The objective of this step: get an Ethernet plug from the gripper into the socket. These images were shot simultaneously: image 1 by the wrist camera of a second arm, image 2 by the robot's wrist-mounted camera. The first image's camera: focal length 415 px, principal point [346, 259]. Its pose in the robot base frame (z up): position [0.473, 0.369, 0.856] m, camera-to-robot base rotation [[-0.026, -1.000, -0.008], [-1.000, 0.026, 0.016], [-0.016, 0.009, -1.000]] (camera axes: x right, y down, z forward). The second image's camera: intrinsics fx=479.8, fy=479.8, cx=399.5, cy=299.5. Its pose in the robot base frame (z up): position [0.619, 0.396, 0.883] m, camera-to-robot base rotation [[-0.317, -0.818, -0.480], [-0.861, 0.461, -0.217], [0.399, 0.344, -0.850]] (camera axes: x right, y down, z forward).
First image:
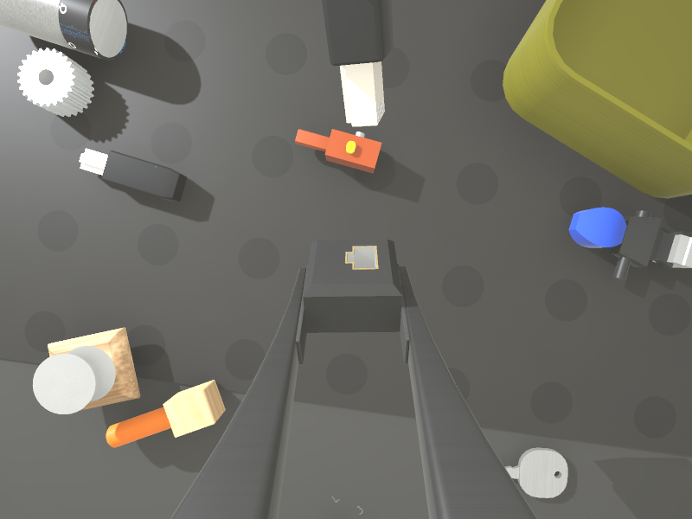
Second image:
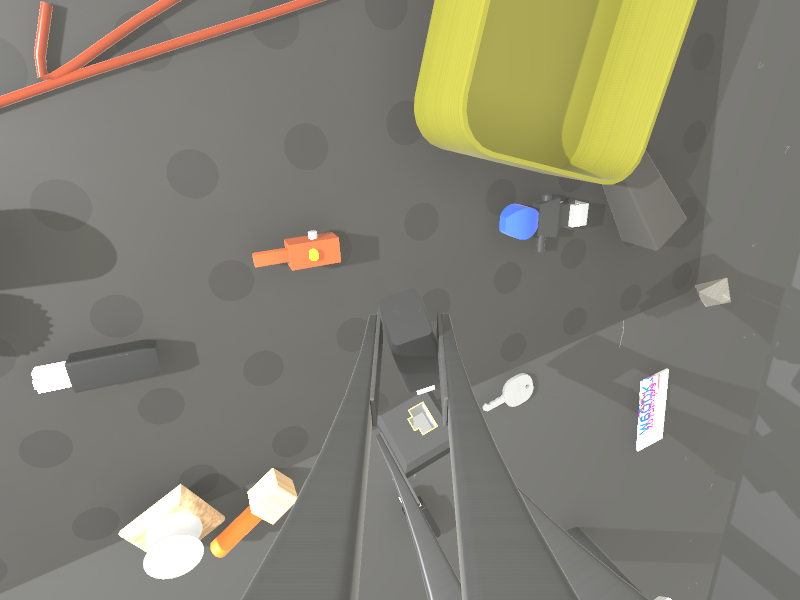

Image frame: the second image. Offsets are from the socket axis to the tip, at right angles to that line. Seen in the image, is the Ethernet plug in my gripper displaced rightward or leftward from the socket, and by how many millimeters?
Leftward, 1 mm
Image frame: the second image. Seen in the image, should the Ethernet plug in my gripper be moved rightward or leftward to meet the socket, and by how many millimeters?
Rightward, 1 mm
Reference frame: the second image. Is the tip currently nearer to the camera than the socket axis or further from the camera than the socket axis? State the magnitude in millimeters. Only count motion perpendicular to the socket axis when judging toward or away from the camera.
Further, 4 mm
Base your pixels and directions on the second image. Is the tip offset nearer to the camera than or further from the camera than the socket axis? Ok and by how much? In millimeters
Further, 4 mm
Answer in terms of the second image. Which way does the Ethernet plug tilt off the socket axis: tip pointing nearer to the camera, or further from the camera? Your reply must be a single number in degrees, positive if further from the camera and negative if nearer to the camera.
2.4
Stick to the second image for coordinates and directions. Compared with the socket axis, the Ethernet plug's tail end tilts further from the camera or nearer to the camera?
Nearer
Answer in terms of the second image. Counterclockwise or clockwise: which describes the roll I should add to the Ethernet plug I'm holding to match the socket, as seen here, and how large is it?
Counterclockwise, 12.6°.
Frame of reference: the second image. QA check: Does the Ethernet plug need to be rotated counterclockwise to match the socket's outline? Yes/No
Yes
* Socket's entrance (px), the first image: [364, 257]
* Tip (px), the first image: [369, 119]
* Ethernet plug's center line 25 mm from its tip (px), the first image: [359, 9]
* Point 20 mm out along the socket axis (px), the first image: [364, 199]
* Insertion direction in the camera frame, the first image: [0.03, 0.82, 0.57]
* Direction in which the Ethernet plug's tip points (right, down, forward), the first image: [0.12, 0.82, 0.56]
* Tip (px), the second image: [421, 377]
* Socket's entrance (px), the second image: [422, 418]
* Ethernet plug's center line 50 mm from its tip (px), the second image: [406, 323]
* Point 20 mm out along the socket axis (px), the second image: [423, 404]
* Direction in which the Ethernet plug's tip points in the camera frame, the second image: [0.12, 0.44, 0.89]
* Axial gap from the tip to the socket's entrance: 41 mm
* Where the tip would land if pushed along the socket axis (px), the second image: [421, 409]
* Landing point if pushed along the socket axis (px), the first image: [368, 250]
